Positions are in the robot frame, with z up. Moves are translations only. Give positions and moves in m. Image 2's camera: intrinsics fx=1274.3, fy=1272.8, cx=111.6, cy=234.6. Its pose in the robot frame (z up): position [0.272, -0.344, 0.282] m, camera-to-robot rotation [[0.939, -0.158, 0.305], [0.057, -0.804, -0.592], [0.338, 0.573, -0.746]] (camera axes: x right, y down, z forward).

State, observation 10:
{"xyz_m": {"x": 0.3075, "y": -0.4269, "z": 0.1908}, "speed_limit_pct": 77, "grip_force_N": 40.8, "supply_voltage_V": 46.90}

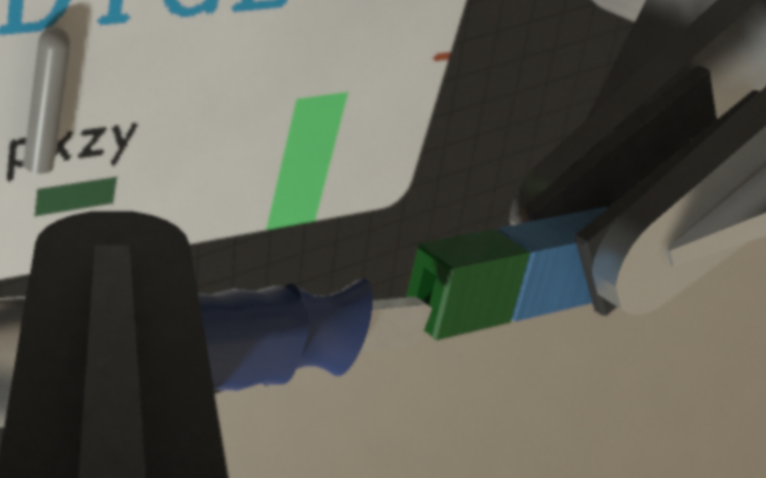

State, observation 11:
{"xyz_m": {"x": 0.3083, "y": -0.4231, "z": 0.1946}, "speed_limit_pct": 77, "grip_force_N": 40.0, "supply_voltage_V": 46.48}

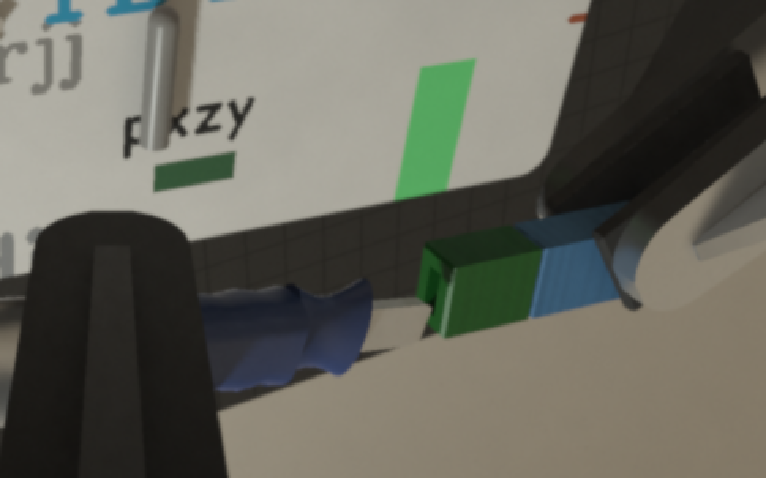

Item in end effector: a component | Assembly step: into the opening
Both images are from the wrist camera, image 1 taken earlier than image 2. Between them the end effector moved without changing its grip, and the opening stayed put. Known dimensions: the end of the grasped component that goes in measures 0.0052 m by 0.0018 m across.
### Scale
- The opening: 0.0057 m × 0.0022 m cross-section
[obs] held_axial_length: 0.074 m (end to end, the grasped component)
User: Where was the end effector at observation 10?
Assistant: {"x": 0.3075, "y": -0.4269, "z": 0.1908}
